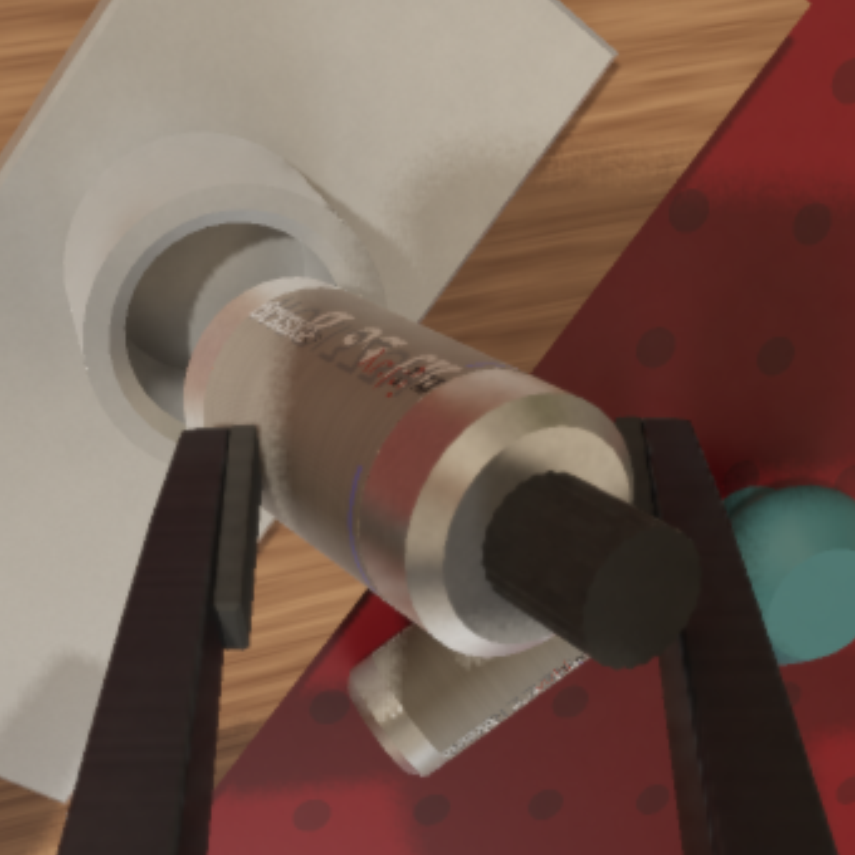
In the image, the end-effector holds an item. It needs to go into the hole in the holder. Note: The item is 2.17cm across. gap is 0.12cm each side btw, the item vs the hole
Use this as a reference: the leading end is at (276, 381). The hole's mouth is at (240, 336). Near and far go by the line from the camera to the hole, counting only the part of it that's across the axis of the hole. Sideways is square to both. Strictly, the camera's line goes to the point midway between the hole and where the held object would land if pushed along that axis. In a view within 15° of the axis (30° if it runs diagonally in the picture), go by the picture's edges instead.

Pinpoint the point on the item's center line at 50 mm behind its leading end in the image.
(593, 569)
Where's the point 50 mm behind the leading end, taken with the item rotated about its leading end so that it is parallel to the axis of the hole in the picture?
(423, 636)
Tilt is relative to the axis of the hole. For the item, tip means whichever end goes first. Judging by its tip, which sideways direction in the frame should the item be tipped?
Right
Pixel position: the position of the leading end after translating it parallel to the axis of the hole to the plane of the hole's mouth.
(248, 331)
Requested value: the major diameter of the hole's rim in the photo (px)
223 px
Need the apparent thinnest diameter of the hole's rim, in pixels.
209 px
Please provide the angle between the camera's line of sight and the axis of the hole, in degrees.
22°
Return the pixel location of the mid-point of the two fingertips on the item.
(435, 442)
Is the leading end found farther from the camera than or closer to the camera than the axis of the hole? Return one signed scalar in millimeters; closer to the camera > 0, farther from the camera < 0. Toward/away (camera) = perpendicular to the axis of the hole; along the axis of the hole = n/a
0.1
